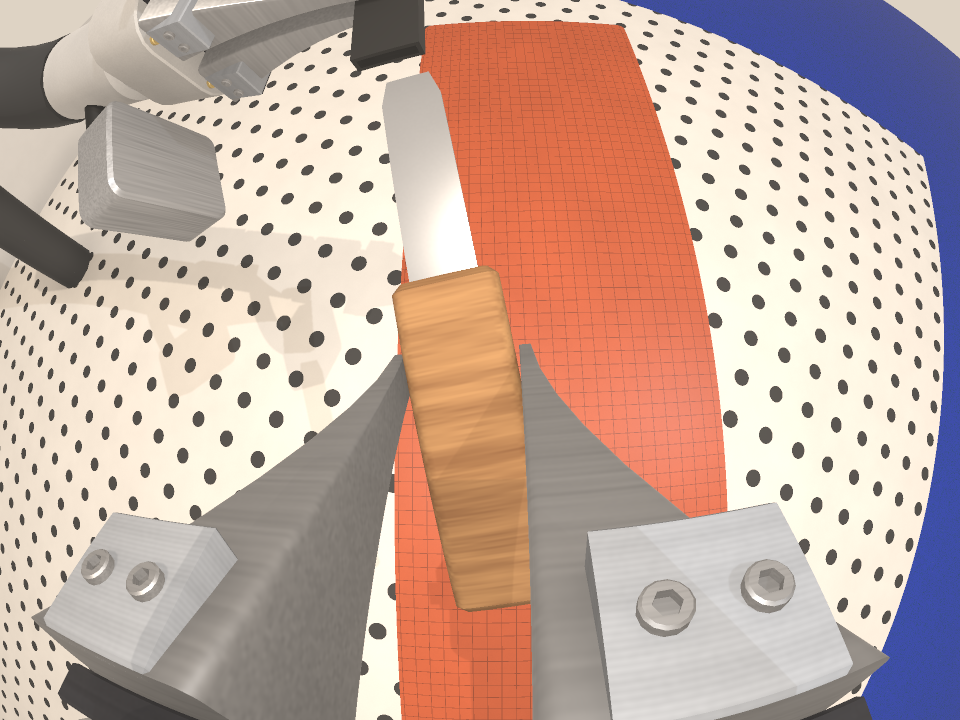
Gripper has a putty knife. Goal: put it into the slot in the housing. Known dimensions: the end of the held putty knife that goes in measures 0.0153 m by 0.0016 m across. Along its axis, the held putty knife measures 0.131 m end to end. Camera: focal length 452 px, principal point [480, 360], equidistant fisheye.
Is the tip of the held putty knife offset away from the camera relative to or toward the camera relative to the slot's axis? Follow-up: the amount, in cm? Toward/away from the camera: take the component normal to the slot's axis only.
Away, 0.04 cm
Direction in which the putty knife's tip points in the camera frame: [-0.19, -0.98, 0.06]
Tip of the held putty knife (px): [407, 77]
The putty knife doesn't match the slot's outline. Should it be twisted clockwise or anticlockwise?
anticlockwise
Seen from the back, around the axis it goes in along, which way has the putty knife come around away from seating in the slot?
Clockwise
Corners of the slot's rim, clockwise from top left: [356, 61], [415, 45], [419, 52], [361, 68]
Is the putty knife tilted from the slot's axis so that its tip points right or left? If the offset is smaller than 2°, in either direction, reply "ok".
Left
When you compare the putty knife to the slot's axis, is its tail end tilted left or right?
Right
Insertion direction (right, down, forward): [-0.08, -1.00, 0.04]
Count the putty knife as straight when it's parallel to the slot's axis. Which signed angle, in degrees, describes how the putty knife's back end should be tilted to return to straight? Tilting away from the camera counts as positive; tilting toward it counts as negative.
+2.7°
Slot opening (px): [387, 56]
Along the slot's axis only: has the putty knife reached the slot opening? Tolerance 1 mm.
No
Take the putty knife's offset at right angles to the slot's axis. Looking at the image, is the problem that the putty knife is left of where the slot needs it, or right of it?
It's right of it.
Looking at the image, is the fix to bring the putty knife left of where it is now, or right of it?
The fix is to bring it left.
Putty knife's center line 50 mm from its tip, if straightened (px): [413, 255]
